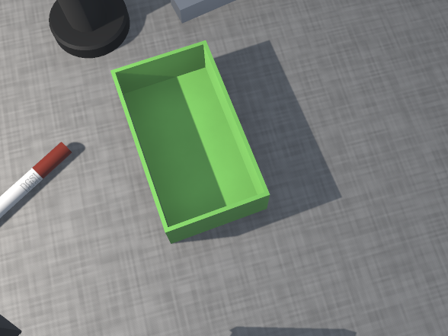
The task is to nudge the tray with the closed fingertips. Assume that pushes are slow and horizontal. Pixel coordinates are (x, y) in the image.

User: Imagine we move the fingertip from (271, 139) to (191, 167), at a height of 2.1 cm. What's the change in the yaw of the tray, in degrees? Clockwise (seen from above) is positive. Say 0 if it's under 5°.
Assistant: 29

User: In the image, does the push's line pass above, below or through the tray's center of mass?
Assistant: Below it

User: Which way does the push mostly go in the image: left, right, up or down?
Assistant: left
